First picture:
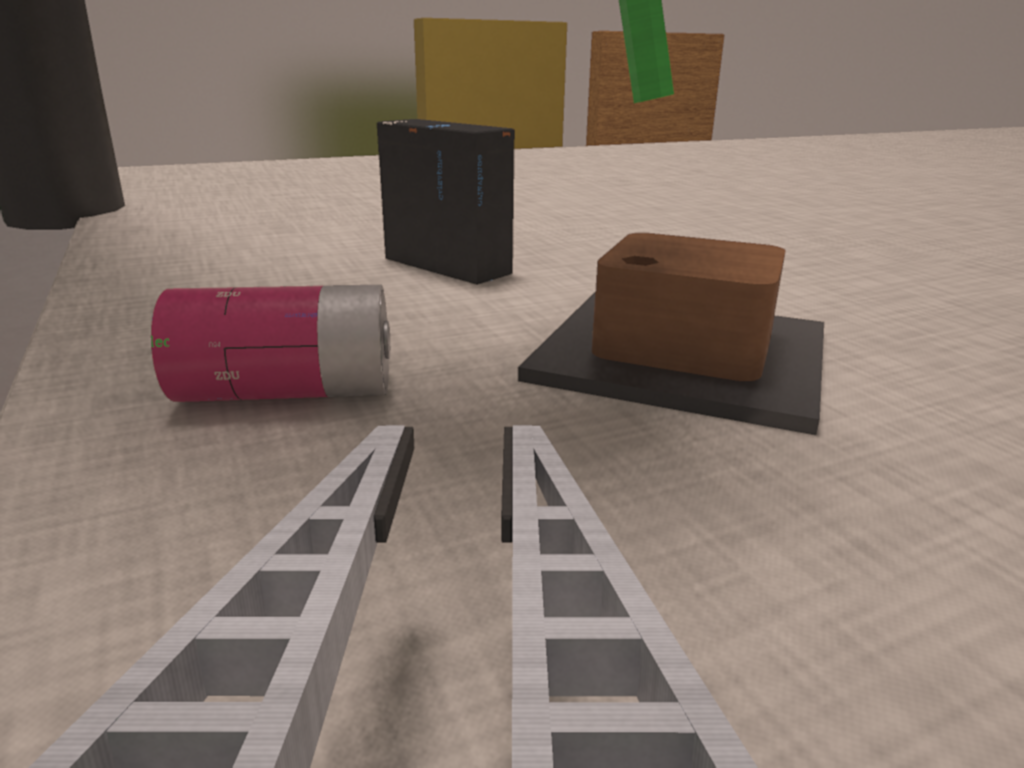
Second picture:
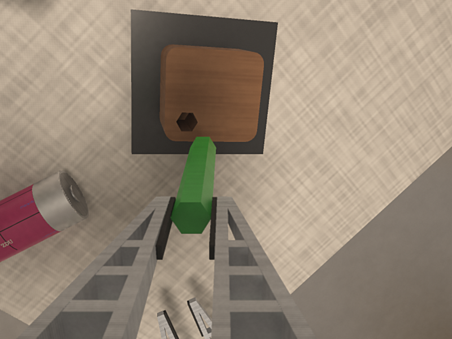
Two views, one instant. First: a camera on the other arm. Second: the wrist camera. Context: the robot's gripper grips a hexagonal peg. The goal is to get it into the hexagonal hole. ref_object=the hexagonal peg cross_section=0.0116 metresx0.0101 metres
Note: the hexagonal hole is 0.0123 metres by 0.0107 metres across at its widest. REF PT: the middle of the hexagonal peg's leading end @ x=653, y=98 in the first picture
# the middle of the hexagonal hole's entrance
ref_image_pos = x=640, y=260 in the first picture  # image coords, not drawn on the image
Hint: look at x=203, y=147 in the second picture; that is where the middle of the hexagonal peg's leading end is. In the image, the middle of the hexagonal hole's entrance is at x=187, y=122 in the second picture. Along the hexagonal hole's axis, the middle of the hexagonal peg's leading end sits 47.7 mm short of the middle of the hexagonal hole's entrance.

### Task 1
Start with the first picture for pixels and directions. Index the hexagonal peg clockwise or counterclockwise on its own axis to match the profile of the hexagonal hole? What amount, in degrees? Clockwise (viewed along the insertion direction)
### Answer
clockwise, 4 degrees
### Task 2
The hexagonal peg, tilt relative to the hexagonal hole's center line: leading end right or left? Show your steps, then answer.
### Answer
Leading end at x=653, y=98
20 mm back along its center line: x=643, y=23
If it were straight, that would be at x=660, y=21
The difference has a component of 17.2 px left
At about 3.66 px/mm, that's 17.2 / 3.66 = 4.7 mm
Its tail end leans asin(4.7 / 20) = 14° that way, so its leading end points right
=> right
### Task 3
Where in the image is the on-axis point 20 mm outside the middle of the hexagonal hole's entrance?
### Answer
x=645, y=196
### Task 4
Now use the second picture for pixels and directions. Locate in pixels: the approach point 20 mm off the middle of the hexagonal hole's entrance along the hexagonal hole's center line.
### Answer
x=193, y=130
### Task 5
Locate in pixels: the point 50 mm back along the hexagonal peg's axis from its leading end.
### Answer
x=195, y=191
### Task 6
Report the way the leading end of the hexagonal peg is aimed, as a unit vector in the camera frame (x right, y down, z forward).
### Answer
[0.00, -0.35, 0.94]
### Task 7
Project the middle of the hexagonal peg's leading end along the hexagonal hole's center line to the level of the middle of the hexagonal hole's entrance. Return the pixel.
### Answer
x=187, y=123
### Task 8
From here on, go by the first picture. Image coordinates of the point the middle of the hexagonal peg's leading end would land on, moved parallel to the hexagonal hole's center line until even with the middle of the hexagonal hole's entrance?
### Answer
x=639, y=261
